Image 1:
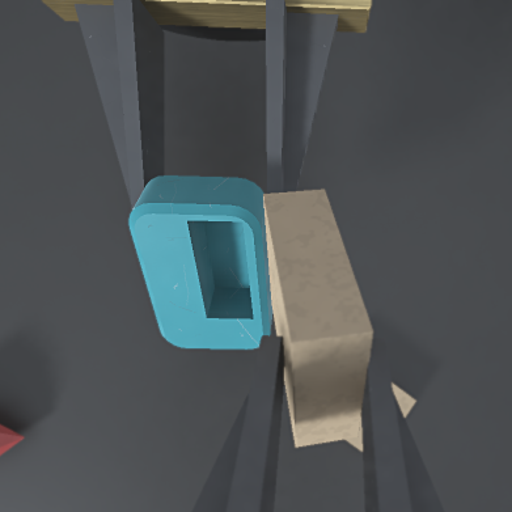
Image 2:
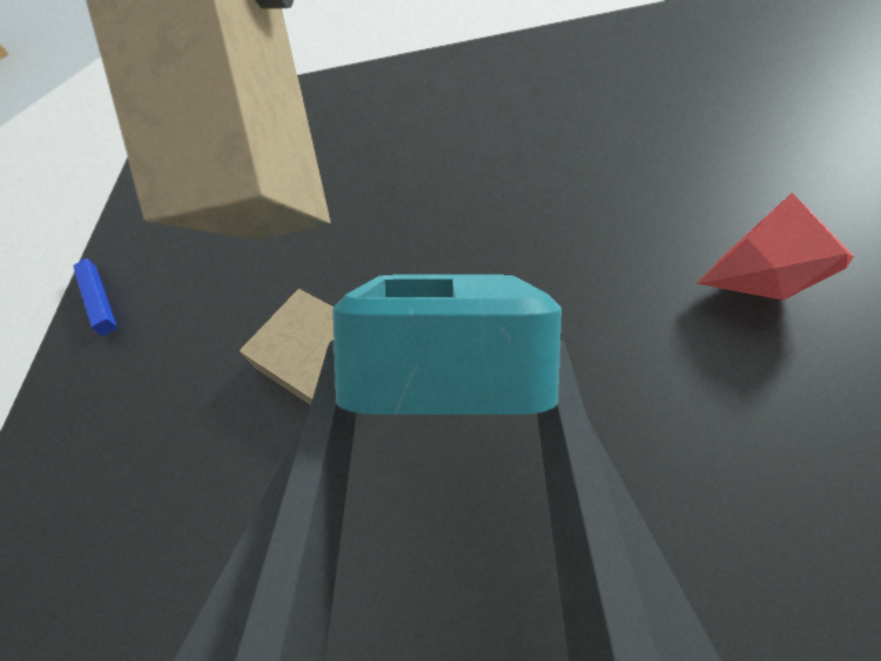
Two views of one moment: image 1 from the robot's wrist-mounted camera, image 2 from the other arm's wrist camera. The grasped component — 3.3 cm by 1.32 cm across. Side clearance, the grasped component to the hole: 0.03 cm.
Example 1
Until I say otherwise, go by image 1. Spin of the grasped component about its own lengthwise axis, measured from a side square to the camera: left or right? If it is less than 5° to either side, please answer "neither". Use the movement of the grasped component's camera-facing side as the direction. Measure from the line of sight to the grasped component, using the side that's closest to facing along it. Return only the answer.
right
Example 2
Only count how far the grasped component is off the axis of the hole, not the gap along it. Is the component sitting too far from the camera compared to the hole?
No
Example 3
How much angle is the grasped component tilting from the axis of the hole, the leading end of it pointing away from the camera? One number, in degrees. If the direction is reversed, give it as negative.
-1
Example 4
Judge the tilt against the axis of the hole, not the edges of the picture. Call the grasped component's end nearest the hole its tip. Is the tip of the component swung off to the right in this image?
No.
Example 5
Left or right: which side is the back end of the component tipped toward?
Right
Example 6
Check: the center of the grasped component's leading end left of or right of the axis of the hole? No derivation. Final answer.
right
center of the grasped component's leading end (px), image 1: (295, 251)
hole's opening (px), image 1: (223, 274)
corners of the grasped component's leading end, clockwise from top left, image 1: (262, 193), (324, 188), (321, 297), (271, 303)
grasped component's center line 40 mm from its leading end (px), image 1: (327, 388)
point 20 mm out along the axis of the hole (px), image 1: (209, 325)
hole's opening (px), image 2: (413, 286)
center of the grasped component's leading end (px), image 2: (258, 223)
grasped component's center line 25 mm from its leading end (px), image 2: (213, 38)
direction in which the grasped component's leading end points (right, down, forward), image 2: [0.20, 0.97, 0.11]
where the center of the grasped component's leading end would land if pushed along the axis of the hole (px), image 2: (263, 296)
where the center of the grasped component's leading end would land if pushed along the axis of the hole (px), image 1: (297, 227)
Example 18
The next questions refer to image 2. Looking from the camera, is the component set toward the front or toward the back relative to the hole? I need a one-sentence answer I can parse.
It is set toward the front.
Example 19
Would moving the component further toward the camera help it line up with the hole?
No
